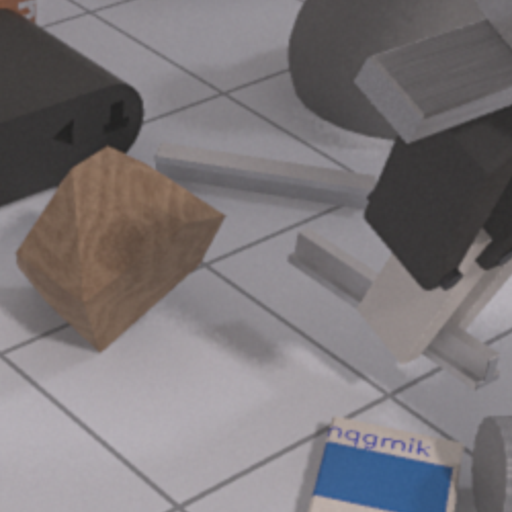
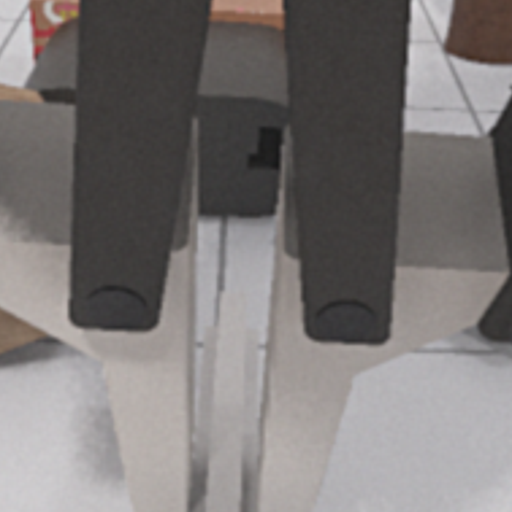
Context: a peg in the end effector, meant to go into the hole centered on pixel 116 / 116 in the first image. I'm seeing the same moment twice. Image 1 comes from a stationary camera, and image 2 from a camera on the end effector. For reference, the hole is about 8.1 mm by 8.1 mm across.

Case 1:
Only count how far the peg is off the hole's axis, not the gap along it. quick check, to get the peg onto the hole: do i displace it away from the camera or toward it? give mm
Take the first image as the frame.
away from the camera, 6.3 mm
